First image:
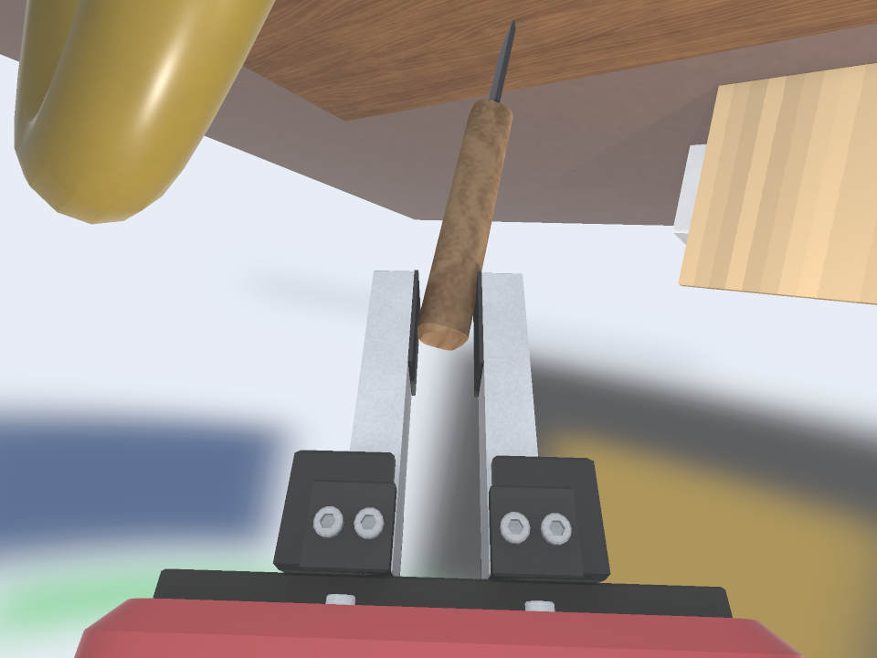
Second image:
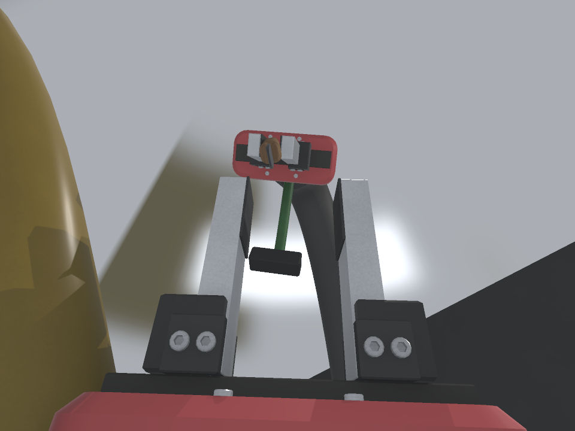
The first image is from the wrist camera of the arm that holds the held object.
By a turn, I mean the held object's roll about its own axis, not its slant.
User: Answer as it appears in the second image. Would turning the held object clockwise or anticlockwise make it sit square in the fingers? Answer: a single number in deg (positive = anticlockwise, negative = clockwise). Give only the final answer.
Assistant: -15
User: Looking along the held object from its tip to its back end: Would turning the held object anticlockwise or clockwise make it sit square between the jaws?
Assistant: Clockwise
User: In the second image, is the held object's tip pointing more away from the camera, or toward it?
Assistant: Toward
